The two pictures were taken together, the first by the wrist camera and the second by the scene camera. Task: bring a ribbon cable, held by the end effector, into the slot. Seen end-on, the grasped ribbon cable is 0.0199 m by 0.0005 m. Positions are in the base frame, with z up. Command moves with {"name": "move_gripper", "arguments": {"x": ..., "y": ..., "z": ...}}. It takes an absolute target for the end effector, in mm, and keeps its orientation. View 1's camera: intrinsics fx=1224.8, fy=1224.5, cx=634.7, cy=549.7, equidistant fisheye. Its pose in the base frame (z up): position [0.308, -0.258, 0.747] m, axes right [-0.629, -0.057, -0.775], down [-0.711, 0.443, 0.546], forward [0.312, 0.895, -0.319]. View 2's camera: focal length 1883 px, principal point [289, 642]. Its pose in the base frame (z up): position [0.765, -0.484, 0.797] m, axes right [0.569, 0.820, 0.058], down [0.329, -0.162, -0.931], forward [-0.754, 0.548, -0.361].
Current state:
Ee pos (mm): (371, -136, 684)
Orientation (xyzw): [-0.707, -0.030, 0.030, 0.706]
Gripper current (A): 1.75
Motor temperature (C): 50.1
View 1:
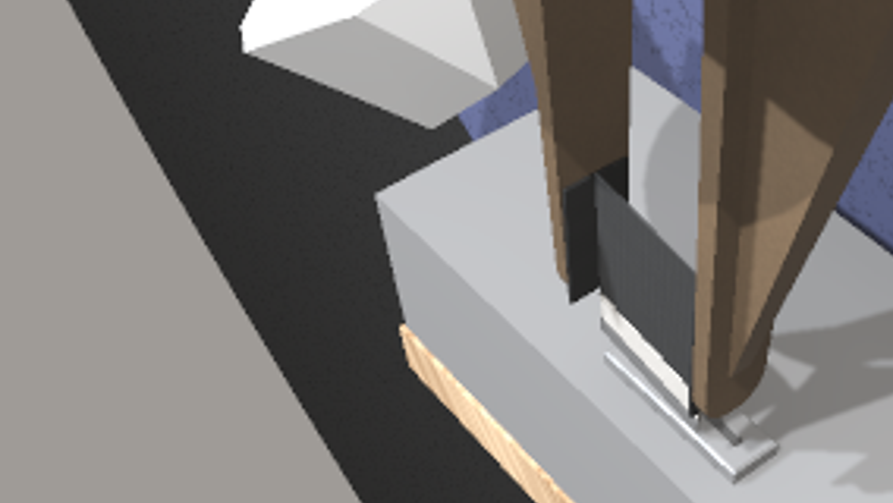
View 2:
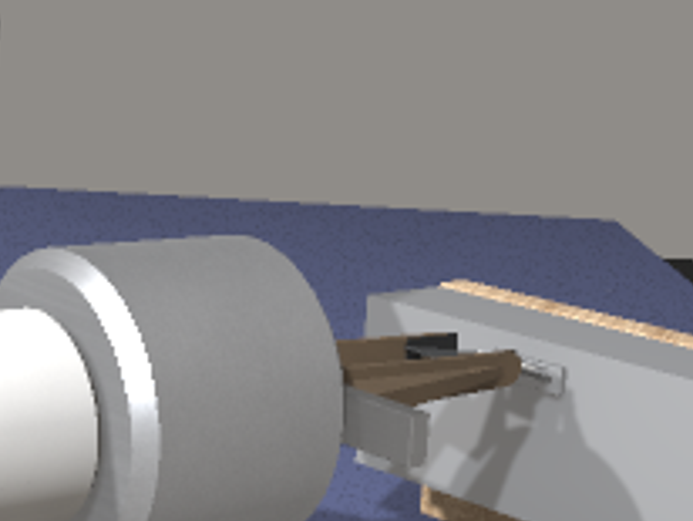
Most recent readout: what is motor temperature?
50.1 C
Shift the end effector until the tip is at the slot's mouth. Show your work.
Now at (371, -136, 684)
Move by (-4, 3, -4)
x: 371 - 4 = 367
y: -136 + 3 = -133
z: 684 - 4 = 680
=> {"name": "move_gripper", "arguments": {"x": 367, "y": -133, "z": 680}}
